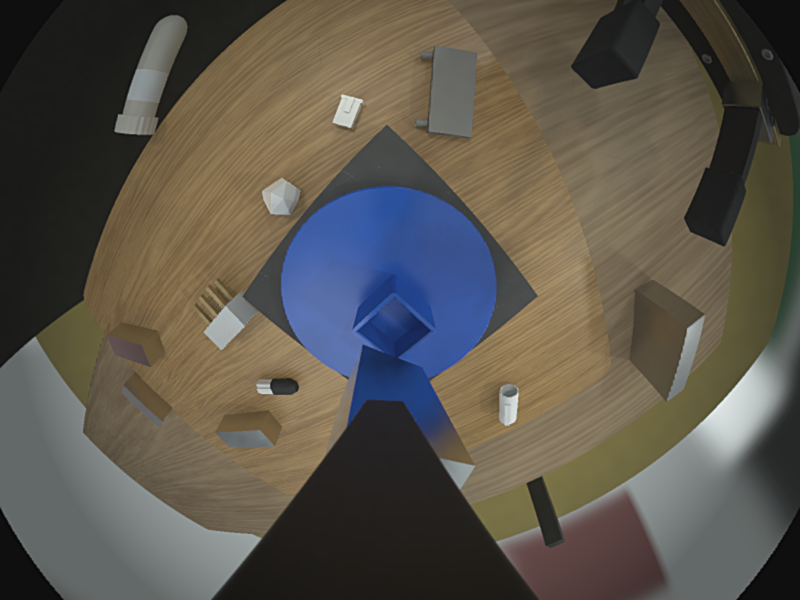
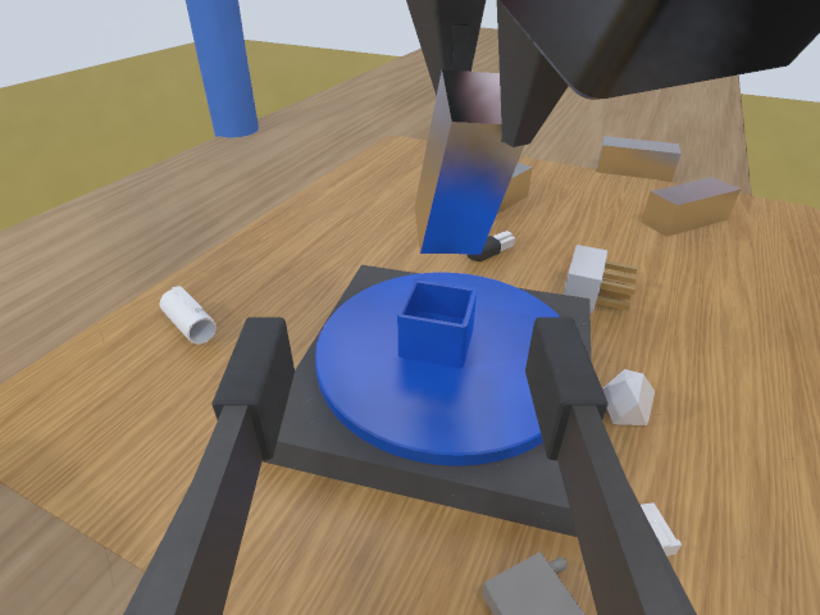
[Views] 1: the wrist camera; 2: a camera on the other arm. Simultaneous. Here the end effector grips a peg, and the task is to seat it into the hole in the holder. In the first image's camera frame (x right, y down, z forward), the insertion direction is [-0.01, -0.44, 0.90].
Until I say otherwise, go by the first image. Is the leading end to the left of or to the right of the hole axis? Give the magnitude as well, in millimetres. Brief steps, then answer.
Leading end at (380, 384), hole at (394, 332)
Gap along the axis ≈ 34.5 mm
Pushed straight in, it lands at (383, 338)
Its miss has a component of 10.2 px left
Scale that way ≈ 1.93 px/mm
Offset = 10.2 / 1.93 = 5.3 mm
Final answer: 5.3 mm left
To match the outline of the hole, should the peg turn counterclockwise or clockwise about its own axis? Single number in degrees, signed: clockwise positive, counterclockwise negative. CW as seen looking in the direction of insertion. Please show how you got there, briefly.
Across its leading end, its midline runs from (351, 372) to (409, 394)
Matched to the hole, that would run from (357, 363) to (403, 403)
So it's rolled about 21° counterclockwise
Final answer: +21
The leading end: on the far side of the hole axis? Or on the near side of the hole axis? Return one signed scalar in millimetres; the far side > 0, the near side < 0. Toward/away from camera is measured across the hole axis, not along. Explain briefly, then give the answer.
The first image: leading end at (380, 384), hole at (394, 332)
The second image: leading end at (446, 229), hole at (438, 301)
Let g be the gap along the axis, d the offset away from the first image's camera, and s the offset to the right in the first image
s ≈ -5.3 mm
In the first image it looks 22.1 mm out along the axis: 0.54 g + 0.84 d + 0.03 s = 22.1
In the second image it looks 31.6 mm out along the axis: 0.8 g + 0.51 d - 0.31 s = 31.6
Solving: g = 34.8 mm, d = 4.1 mm
Final answer: +4.1
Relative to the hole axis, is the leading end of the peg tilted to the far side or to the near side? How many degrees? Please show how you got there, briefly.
Leading end at (380, 384)
10 mm back along its center line: (381, 393)
If it were straight, that would be at (379, 401)
The difference has a component of 6.6 px to the near side
At about 1.76 px/mm, that's 6.6 / 1.76 = 3.8 mm
Its tail end leans asin(3.8 / 10) = 22° that way, so its leading end points to the far side
Final answer: 22° to the far side
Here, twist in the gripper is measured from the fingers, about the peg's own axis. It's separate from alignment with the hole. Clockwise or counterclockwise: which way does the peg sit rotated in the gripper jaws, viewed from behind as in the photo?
Clockwise
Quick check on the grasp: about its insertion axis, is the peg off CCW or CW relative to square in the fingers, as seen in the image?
CW
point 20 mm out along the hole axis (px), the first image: (394, 355)
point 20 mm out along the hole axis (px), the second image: (440, 265)
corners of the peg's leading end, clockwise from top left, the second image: (414, 206), (471, 207), (480, 254), (420, 253)
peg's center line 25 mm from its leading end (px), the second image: (458, 189)
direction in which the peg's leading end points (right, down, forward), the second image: [-0.13, 0.52, 0.84]
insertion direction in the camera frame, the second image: [0.00, 0.80, 0.61]
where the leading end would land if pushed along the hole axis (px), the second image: (443, 293)
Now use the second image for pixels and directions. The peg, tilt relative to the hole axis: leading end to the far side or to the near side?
far side
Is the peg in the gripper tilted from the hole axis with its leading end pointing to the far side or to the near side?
far side
